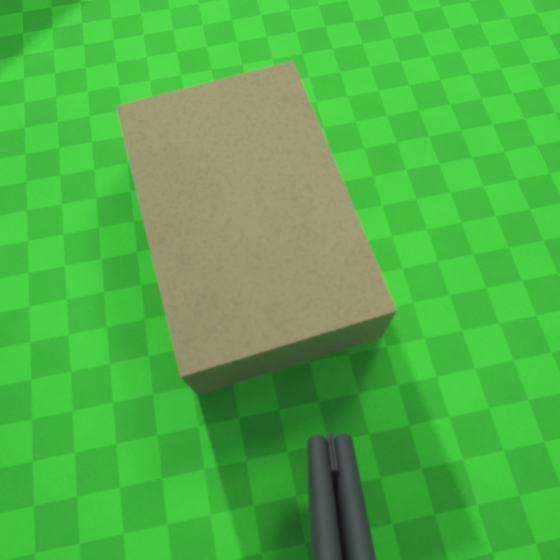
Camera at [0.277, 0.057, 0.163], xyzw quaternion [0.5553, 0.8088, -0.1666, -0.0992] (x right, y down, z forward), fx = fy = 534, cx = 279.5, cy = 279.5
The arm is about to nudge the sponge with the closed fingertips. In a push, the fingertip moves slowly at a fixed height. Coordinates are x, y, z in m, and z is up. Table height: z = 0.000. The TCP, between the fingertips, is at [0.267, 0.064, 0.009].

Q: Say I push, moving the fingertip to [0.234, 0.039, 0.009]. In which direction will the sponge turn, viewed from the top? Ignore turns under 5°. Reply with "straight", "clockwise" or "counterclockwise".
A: straight
